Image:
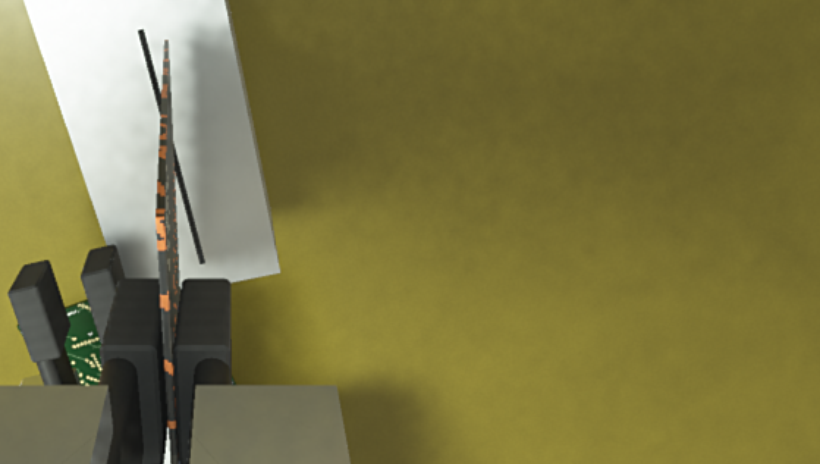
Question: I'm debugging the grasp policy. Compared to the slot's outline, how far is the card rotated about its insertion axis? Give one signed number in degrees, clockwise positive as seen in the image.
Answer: 12°

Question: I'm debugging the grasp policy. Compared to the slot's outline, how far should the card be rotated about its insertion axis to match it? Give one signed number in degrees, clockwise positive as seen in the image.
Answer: -12°

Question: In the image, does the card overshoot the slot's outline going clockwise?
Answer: Yes.

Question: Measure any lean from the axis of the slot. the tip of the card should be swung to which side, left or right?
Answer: right

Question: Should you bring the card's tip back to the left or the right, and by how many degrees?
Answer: The right, 2°
